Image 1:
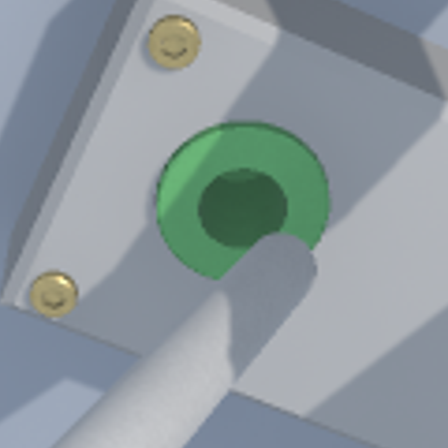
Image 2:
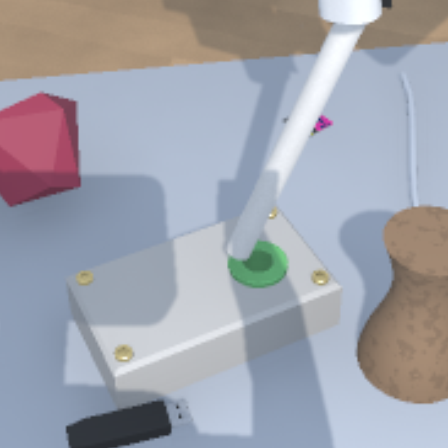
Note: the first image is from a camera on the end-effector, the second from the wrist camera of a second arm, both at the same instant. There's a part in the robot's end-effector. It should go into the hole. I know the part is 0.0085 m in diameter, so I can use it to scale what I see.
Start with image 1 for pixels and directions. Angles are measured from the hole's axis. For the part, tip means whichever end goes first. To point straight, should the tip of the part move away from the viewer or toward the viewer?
toward
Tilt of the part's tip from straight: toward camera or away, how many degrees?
Away, 15.4°
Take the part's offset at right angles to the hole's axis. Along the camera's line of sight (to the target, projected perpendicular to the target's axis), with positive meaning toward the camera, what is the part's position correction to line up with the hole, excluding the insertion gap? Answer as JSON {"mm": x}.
{"mm": 5.6}
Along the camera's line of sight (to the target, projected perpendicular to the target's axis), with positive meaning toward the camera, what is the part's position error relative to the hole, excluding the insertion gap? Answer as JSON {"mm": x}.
{"mm": -5.6}
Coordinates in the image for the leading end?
[281, 268]
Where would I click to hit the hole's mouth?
[242, 209]
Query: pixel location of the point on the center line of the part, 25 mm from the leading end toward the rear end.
[225, 330]
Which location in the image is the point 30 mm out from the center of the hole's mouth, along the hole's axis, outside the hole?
[250, 344]
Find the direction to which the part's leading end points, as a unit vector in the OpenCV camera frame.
[0.33, -0.35, 0.88]
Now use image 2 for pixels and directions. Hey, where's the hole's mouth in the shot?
[258, 261]
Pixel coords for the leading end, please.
[237, 251]
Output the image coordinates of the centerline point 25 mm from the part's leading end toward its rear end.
[265, 195]
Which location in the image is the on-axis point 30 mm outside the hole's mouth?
[259, 195]
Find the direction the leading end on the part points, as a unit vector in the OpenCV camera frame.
[-0.33, 0.78, 0.54]
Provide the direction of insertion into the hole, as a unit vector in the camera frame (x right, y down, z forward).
[0.03, 0.78, 0.62]
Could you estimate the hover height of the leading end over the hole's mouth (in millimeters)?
5.0
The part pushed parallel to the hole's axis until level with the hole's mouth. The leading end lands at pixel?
[238, 261]
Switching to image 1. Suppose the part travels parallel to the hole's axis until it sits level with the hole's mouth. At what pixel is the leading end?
[279, 248]
